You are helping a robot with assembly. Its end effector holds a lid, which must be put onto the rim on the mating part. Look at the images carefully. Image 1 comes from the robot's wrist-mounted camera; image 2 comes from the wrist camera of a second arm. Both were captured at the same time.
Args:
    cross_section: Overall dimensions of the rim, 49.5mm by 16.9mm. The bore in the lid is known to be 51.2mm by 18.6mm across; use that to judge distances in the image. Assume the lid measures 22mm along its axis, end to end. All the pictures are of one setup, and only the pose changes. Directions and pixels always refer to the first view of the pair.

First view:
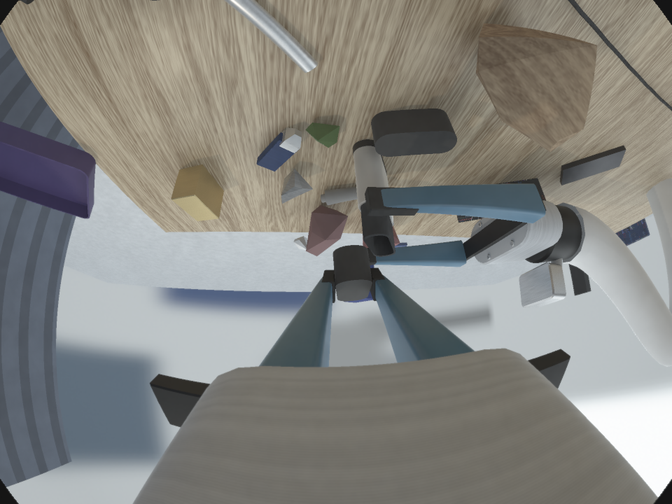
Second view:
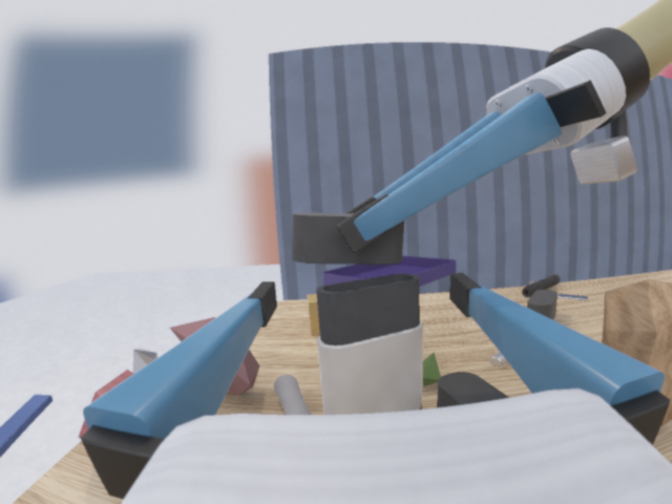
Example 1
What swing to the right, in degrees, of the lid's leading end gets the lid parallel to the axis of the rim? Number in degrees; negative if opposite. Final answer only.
3
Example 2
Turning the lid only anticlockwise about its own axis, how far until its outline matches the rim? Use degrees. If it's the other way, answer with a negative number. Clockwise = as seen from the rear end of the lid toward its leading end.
17
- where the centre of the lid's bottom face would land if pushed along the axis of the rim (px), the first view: (349, 251)

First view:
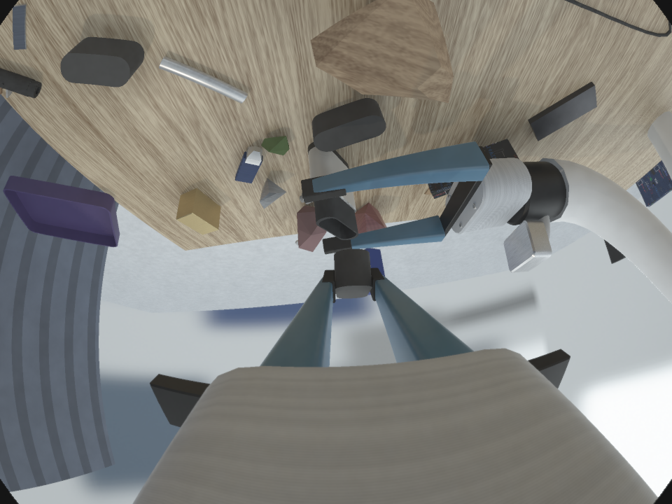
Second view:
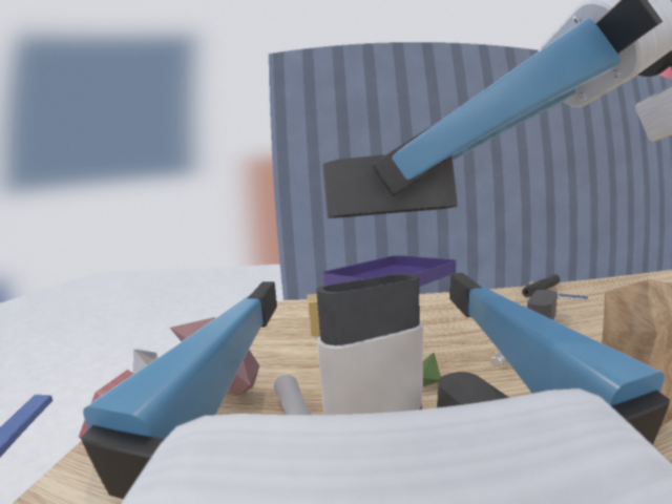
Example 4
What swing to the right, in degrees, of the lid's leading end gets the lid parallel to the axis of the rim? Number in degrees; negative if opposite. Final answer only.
-5
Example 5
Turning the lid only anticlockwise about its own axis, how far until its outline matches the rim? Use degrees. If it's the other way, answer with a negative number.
28
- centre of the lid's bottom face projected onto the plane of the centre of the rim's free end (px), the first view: (345, 222)

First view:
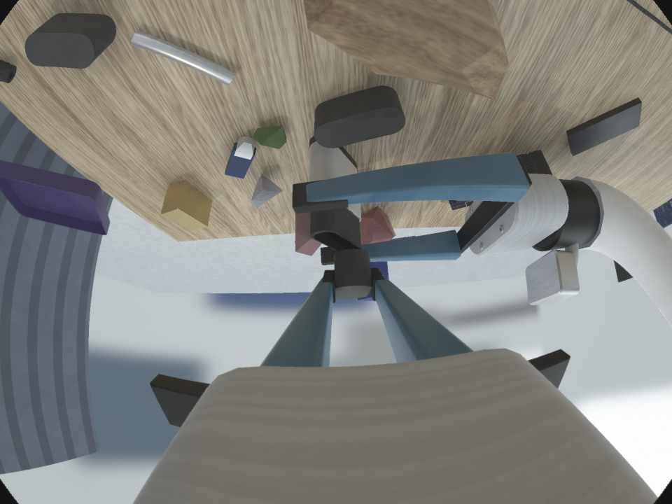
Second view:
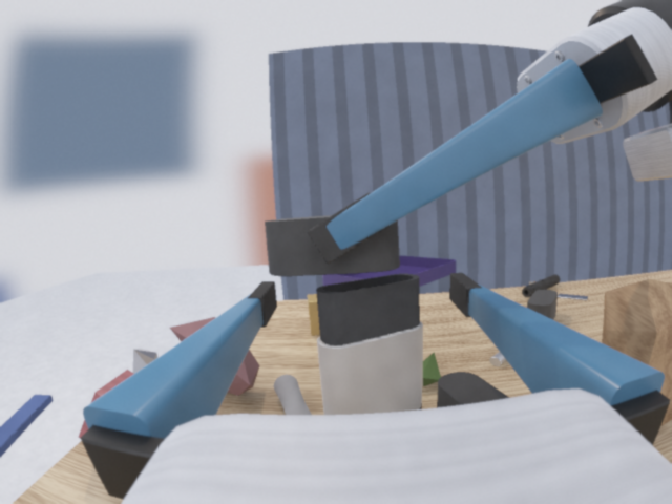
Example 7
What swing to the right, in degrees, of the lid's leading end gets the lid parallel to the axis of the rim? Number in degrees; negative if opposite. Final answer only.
0
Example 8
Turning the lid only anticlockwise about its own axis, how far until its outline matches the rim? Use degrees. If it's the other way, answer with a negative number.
28
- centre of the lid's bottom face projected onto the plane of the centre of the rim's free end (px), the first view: (350, 250)

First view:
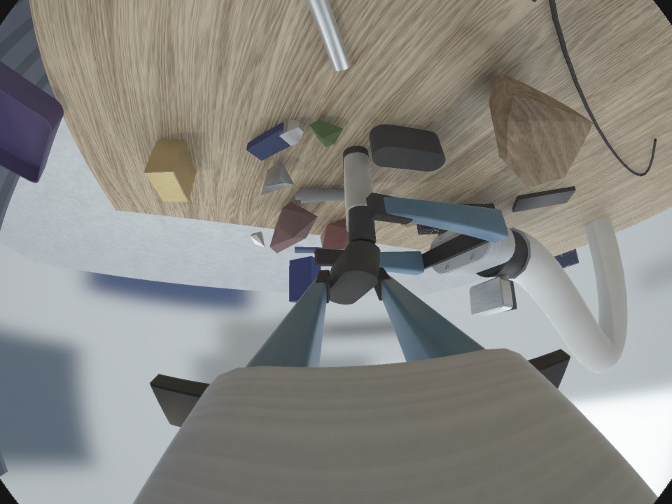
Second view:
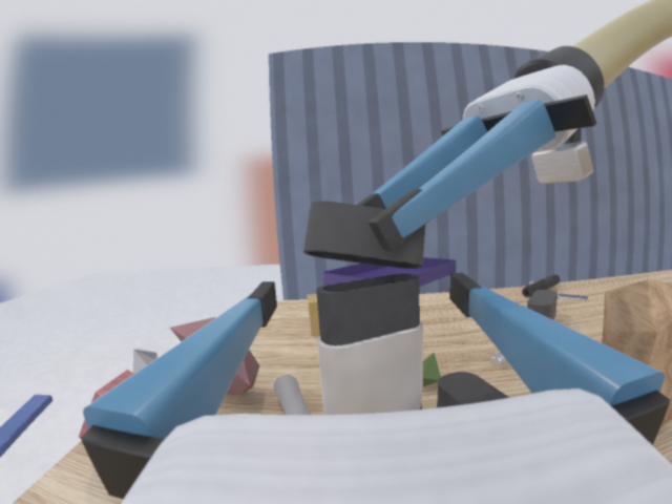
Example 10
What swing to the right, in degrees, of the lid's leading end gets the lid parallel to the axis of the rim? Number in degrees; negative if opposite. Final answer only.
-10
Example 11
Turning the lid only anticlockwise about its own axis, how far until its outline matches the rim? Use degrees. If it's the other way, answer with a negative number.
20
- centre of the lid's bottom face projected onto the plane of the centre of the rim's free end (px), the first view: (353, 249)
